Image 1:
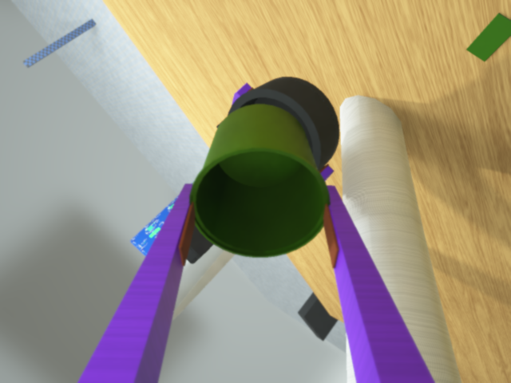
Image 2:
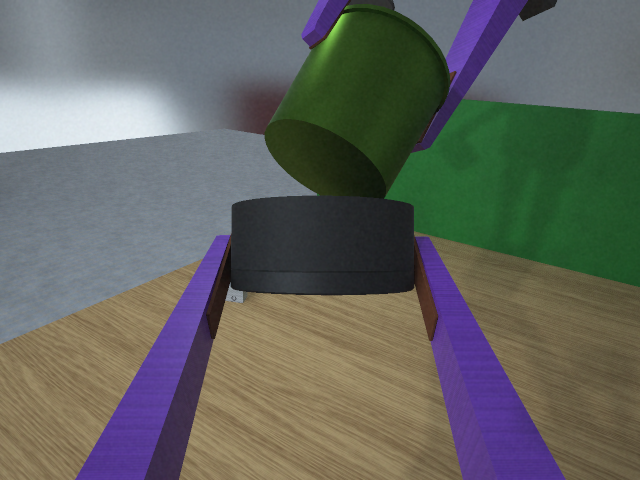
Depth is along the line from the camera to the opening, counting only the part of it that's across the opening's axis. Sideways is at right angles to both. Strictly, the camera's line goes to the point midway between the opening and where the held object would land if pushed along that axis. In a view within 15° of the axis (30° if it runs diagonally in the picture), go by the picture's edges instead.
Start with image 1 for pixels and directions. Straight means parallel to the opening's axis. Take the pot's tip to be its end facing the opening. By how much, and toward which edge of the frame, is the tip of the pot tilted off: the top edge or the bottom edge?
23° toward the top edge
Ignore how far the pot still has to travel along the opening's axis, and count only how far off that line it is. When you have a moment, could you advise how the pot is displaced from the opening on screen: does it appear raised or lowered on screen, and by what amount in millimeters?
Raised, 1 mm
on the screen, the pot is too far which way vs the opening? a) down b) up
b
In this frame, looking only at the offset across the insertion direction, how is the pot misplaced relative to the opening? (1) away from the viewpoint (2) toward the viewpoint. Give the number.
2
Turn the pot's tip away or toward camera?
toward
